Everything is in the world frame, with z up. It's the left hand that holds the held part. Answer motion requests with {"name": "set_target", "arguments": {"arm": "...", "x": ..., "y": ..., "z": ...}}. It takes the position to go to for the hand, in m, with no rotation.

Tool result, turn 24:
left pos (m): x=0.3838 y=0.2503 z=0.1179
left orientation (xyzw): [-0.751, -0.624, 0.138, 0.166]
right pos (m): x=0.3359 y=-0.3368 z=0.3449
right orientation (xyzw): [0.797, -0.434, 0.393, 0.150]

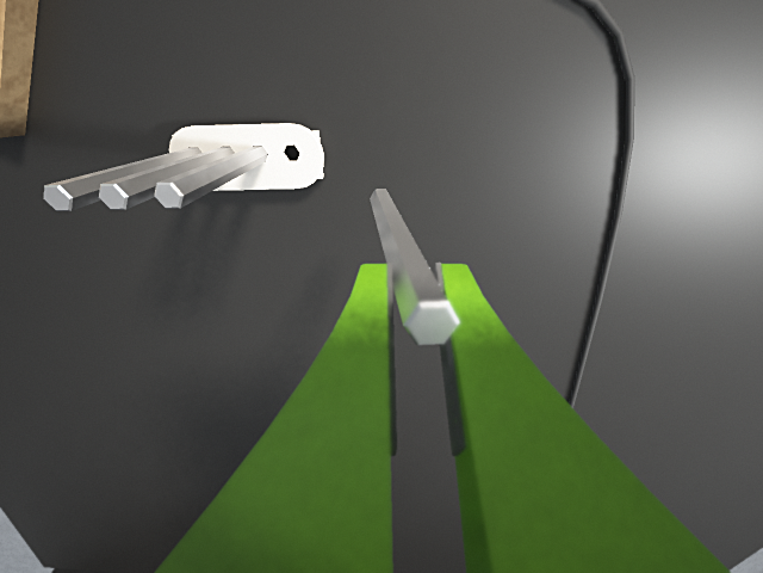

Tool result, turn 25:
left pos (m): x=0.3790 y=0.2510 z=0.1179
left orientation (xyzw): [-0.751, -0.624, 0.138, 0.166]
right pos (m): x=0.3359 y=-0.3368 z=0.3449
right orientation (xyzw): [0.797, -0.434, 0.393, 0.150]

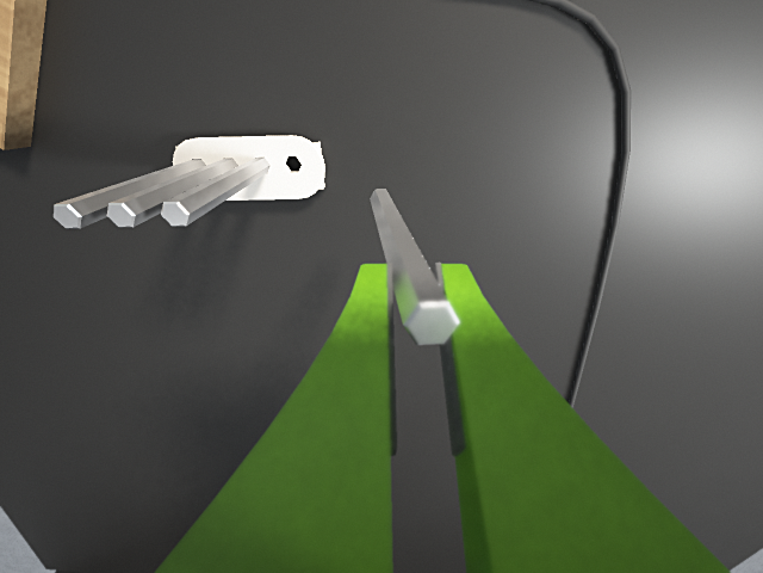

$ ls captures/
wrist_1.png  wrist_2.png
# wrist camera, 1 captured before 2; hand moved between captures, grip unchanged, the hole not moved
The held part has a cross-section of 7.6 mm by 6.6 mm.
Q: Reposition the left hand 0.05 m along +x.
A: {"name": "set_target", "arguments": {"arm": "left", "x": 0.4290, "y": 0.2510, "z": 0.1179}}
